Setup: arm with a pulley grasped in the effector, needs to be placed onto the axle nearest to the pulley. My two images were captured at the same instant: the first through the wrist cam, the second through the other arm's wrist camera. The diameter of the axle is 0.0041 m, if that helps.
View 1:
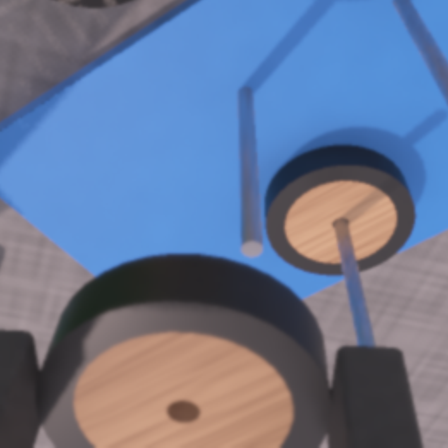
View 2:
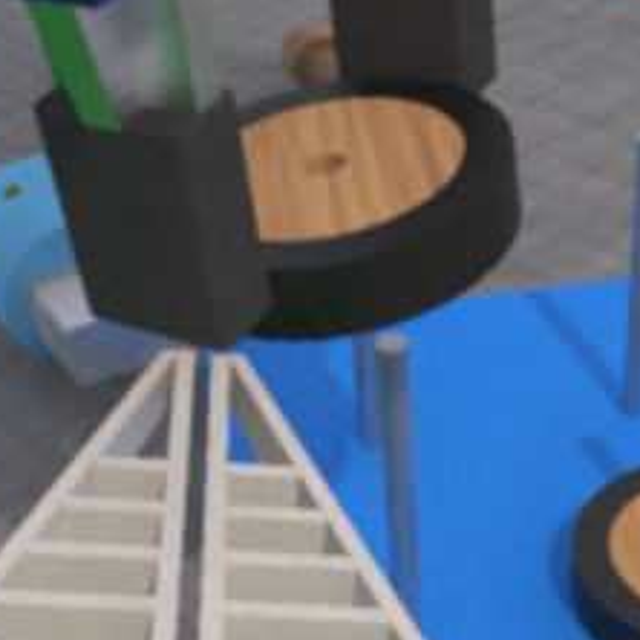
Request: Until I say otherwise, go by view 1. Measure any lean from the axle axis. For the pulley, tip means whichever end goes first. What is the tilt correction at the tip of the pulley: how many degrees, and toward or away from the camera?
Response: 5.0° toward the camera
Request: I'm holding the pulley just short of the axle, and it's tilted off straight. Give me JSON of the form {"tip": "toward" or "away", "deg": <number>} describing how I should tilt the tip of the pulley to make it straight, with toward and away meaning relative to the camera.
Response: {"tip": "toward", "deg": 5.0}
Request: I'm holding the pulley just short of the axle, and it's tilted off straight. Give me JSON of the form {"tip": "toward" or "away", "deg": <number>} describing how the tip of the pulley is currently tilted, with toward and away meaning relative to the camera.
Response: {"tip": "away", "deg": 5.0}
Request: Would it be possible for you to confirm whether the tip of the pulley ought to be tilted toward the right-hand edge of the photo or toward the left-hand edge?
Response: It ought to be tilted toward the left-hand edge.
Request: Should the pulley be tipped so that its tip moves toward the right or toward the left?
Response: Its tip should move toward the left.
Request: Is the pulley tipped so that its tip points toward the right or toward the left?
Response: Its tip points toward the right.
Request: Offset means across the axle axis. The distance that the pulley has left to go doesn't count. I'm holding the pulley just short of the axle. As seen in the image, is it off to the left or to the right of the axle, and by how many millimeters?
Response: To the left, 10.3 mm
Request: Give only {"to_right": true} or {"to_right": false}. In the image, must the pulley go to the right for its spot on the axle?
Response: {"to_right": true}
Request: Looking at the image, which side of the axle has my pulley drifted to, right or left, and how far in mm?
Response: Left, 10.3 mm
